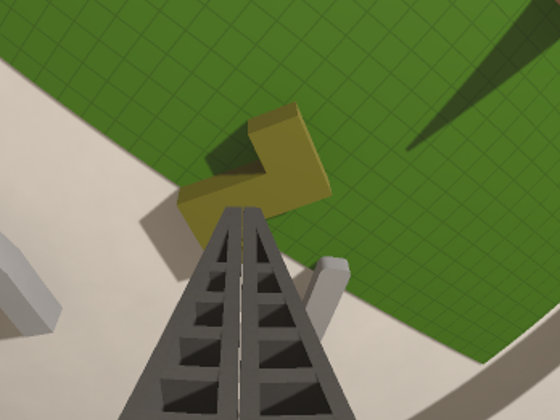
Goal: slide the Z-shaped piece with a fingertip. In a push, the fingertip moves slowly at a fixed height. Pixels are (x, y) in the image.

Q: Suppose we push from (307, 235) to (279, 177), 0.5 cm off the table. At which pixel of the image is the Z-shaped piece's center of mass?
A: (253, 192)

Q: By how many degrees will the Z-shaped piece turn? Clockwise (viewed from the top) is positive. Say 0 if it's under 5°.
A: -24
